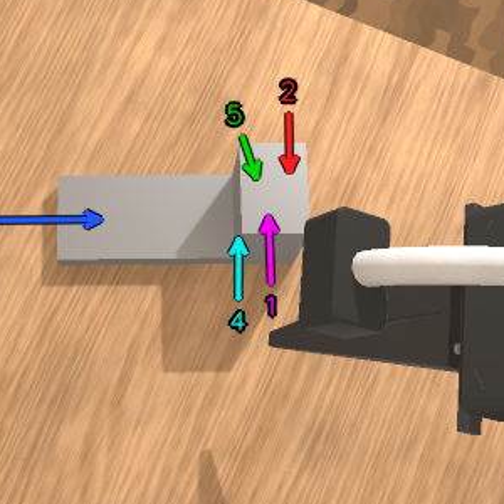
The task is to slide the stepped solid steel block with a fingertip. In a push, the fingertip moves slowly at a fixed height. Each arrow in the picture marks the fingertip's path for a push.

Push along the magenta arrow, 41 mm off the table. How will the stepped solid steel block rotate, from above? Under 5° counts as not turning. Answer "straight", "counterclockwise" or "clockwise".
counterclockwise
